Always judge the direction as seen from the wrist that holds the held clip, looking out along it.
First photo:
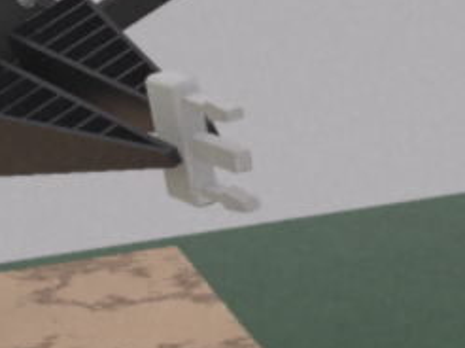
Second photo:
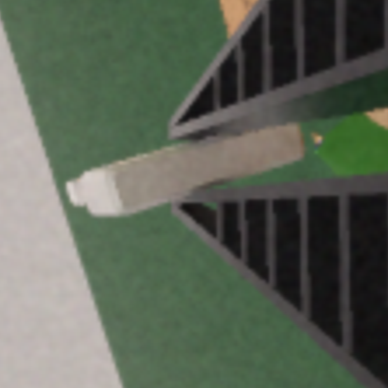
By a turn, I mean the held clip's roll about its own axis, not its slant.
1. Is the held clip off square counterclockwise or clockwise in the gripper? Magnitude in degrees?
15.9 degrees counterclockwise

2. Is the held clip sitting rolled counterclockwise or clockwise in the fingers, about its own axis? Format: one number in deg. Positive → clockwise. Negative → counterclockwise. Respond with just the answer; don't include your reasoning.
-15.9
